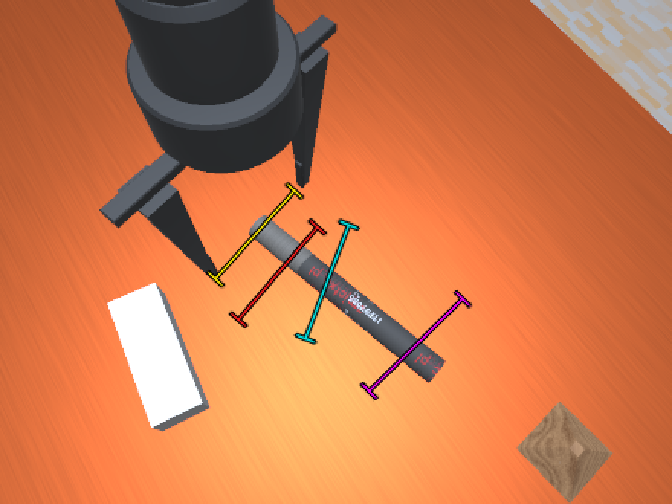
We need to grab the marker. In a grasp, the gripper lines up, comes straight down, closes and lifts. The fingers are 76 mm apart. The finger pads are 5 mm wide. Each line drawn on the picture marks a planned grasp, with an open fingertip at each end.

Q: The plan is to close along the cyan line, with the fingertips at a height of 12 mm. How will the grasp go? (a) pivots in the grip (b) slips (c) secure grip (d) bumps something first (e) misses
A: b
